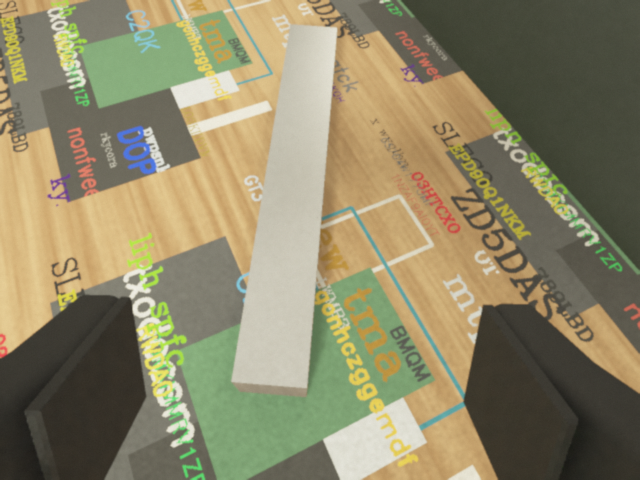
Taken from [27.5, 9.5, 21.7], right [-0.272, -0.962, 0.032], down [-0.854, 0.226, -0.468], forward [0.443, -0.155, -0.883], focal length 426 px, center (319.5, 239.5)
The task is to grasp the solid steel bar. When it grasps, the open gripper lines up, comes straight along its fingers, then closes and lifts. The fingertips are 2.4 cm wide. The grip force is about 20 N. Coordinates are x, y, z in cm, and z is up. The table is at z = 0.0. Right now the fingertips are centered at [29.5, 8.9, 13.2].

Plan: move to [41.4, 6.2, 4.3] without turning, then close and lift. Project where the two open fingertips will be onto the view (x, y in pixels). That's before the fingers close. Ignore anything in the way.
[233, 153] and [361, 157]

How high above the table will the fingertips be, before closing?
4.3 cm

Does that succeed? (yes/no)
no

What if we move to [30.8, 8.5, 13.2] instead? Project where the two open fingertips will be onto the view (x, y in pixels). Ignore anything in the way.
[155, 282] and [462, 289]

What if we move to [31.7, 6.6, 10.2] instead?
[248, 276] and [473, 281]
